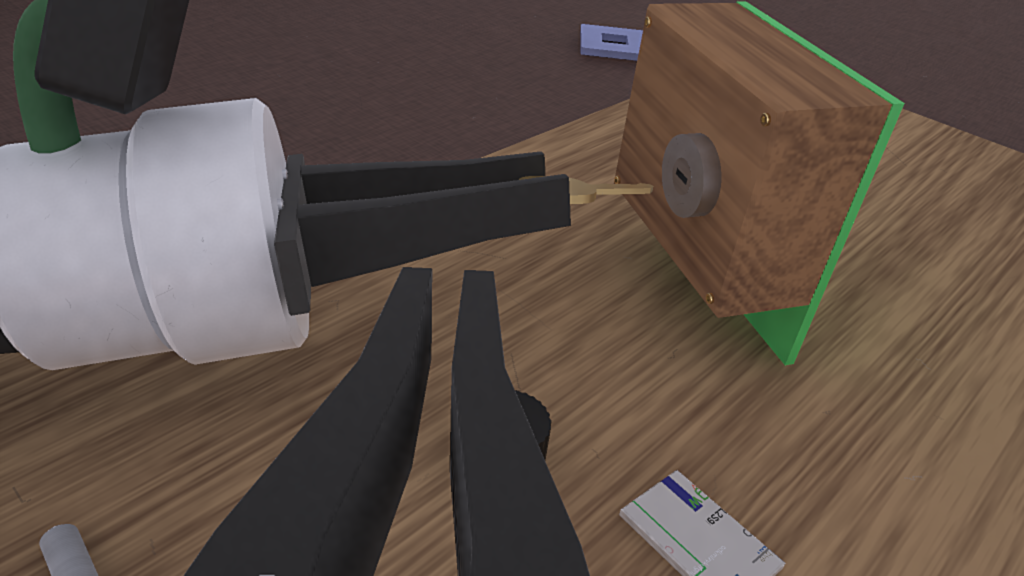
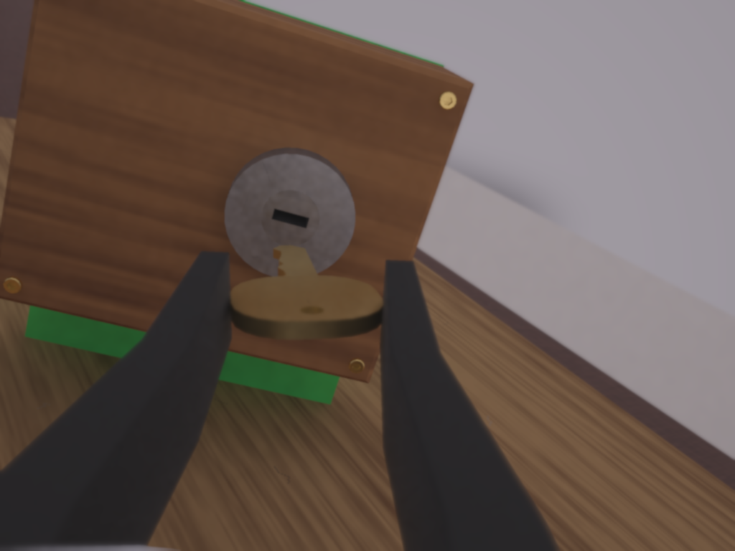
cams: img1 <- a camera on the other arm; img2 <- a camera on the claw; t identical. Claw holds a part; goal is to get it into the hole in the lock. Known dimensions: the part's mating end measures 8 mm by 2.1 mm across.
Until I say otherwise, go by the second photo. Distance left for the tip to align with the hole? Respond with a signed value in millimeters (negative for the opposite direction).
-1
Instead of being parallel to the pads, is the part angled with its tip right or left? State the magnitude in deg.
11 deg left
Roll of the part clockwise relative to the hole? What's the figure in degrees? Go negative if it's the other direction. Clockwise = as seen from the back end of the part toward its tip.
-15
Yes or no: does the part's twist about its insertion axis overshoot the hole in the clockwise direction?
No
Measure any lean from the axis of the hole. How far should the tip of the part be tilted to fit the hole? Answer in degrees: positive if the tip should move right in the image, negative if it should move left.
+6°
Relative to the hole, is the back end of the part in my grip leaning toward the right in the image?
Yes
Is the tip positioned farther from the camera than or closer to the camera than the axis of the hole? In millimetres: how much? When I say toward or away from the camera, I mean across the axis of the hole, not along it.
4 mm farther
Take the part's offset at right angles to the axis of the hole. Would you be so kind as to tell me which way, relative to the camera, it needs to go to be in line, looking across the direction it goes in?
Toward the camera
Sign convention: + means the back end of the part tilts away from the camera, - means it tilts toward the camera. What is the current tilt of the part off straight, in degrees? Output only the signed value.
-6
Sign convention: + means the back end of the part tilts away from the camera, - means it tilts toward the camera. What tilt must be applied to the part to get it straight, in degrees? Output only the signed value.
+6
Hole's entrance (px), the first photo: (681, 176)
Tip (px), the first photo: (651, 187)
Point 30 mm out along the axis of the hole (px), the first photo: (608, 182)
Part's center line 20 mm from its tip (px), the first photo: (605, 188)
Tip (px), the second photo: (285, 249)
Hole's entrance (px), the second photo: (290, 218)
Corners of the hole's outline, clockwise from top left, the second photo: (274, 208), (309, 217), (306, 228), (271, 219)
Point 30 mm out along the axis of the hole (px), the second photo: (289, 261)
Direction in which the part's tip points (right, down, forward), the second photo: [-0.20, -0.27, 0.94]
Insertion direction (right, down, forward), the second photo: [-0.09, -0.36, 0.93]
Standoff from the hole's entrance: 12 mm
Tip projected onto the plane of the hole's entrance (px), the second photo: (286, 233)
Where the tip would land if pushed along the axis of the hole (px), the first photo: (679, 185)
